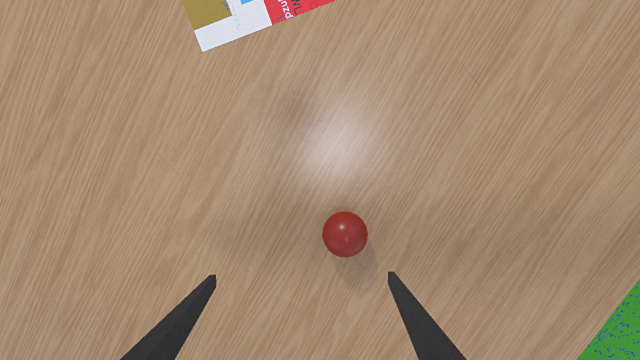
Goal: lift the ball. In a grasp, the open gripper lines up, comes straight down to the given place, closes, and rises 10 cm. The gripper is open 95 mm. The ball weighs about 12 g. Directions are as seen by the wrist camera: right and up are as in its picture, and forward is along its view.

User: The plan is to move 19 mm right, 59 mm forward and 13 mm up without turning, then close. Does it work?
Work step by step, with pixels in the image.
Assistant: Open fingertips: (269, 236) and (394, 234)
Their height above the table: 12 mm
Way in: clear.
The fingers overlap it by 21 mm from their tips.
Width at the pads: 33 mm
Once gripped, the pads press on it head-on.
Weight: about 12 g
Center of mass: (344, 234), 2 mm horizontally from the middle of where it's gripped
The pads can hold that.
Answer: Yes
